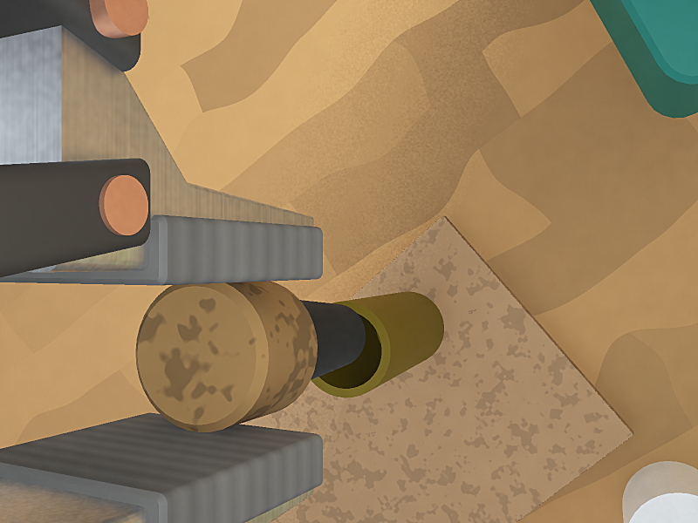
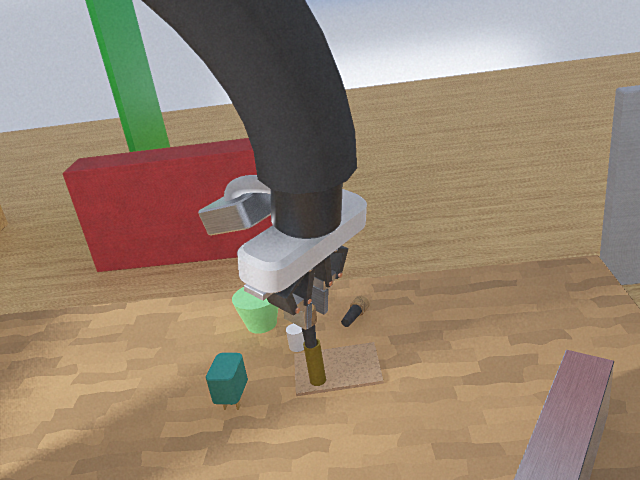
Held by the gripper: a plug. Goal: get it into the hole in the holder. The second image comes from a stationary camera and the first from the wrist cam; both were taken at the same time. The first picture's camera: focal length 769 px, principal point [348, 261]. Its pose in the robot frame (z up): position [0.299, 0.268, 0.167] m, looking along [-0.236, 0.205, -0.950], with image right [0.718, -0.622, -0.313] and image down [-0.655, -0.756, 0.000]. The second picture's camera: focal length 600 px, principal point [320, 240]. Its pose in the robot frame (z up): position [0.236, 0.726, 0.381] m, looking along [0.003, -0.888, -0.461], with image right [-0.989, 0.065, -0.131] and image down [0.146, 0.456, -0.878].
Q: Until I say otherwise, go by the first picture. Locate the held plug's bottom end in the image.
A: [336, 335]
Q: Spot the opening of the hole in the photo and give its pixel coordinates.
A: [344, 349]
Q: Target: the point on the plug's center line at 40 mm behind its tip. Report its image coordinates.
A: [204, 353]
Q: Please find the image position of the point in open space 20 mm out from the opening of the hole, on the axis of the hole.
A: [298, 365]
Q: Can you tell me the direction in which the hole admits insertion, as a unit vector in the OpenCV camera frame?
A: [0.31, 0.00, 0.95]
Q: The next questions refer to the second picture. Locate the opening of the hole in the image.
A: [311, 343]
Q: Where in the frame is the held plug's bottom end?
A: [311, 344]
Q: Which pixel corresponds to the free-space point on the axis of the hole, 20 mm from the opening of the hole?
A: [308, 325]
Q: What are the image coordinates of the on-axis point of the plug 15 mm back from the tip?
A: [309, 331]
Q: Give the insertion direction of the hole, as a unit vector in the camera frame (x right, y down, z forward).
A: [0.13, 0.88, 0.46]
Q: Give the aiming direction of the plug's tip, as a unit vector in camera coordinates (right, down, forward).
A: [0.11, 0.85, 0.52]
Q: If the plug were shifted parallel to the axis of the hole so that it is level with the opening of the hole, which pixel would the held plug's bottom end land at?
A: [311, 345]
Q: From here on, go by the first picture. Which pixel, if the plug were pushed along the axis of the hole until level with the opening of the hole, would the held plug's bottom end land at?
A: [337, 335]
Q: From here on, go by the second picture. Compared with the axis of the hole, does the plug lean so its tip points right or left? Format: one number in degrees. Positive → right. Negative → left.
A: -1
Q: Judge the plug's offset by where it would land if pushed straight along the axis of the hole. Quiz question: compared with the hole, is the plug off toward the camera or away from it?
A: Toward it
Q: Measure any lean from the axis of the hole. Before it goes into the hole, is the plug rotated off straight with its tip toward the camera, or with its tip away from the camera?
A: It's rotated with its tip away from the camera.
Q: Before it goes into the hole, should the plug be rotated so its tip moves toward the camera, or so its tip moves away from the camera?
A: It should be rotated so its tip moves toward the camera.
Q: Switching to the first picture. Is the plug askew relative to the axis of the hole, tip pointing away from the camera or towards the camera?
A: towards
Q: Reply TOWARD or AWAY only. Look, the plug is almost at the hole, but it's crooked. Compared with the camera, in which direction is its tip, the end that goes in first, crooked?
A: TOWARD
